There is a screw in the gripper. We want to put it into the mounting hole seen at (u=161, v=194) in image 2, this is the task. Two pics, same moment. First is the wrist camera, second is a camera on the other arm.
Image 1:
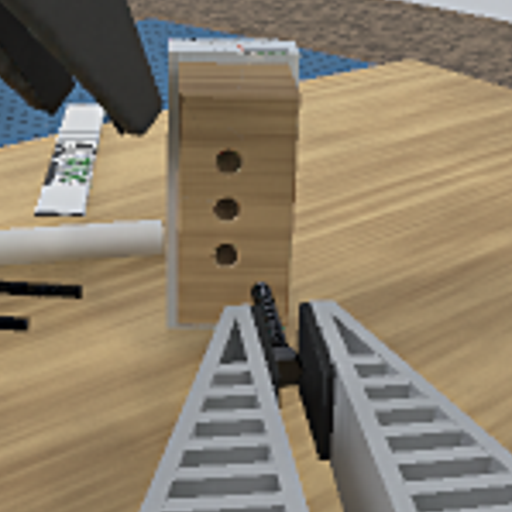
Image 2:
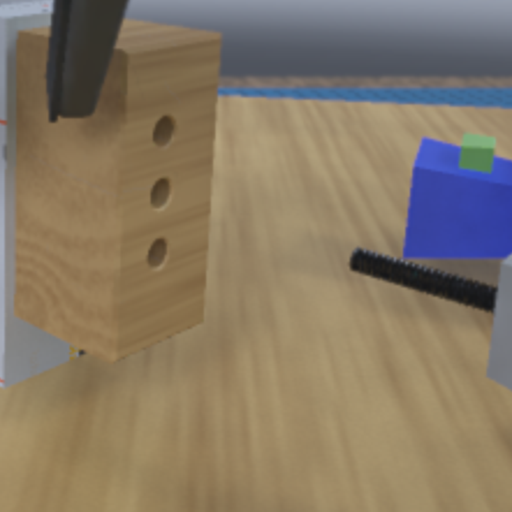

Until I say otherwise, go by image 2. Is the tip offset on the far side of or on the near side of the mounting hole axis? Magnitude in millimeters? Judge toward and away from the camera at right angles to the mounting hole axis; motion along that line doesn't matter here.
6 mm to the far side
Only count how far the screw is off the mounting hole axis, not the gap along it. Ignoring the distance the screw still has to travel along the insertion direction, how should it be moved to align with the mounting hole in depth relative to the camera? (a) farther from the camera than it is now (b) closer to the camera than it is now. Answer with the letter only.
b
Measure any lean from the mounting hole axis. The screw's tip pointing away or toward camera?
toward
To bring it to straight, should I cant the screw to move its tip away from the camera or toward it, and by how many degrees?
Tip away from the camera, 3°
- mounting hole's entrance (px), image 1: (227, 210)
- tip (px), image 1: (260, 291)
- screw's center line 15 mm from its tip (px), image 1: (271, 329)
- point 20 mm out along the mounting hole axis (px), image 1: (231, 248)
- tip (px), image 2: (354, 258)
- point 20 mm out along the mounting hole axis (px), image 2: (261, 225)
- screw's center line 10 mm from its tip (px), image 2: (421, 278)
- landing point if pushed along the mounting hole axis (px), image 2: (179, 203)
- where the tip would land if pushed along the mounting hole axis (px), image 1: (249, 222)
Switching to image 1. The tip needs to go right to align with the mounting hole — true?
no
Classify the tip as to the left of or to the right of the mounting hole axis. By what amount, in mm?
4 mm right
